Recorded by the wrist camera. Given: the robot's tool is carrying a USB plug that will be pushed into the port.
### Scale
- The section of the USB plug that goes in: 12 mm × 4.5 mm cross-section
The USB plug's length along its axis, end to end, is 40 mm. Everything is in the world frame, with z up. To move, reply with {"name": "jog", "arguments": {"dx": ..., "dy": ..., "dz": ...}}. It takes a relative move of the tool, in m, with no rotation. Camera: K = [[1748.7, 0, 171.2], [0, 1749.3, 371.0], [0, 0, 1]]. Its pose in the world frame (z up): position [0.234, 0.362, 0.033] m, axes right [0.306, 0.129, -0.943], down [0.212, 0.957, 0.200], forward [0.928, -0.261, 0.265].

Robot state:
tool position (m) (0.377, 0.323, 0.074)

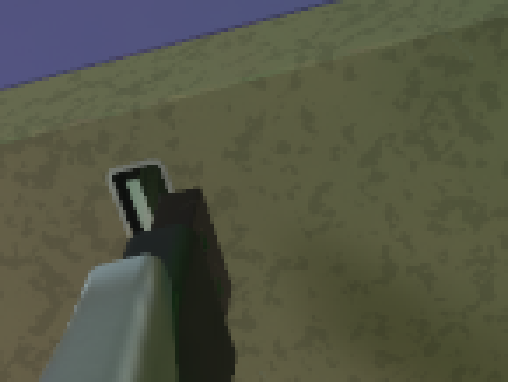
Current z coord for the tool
0.074 m
